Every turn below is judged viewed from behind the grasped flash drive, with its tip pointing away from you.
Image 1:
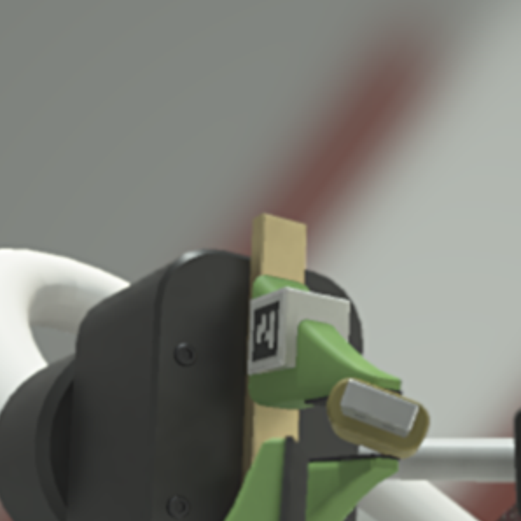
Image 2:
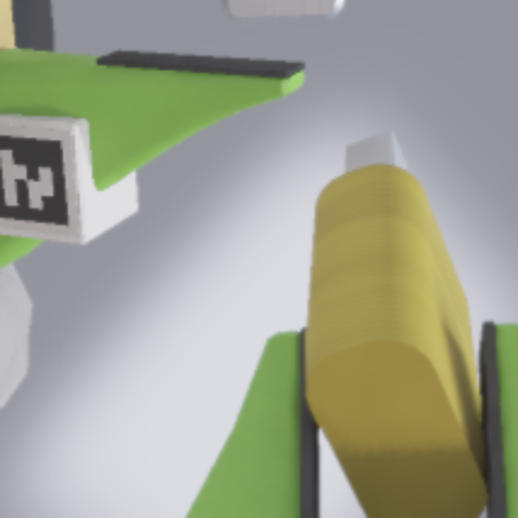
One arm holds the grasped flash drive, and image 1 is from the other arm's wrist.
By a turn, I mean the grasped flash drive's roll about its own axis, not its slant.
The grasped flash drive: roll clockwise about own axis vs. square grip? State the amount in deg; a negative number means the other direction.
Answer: -18
